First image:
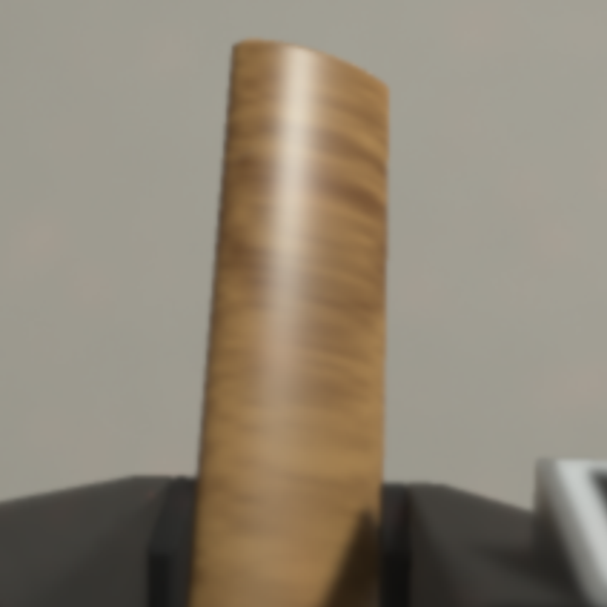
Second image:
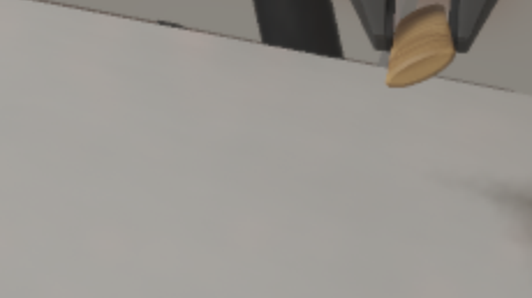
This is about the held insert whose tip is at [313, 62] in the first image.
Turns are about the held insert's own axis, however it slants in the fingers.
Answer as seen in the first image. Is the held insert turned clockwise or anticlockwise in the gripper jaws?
Clockwise
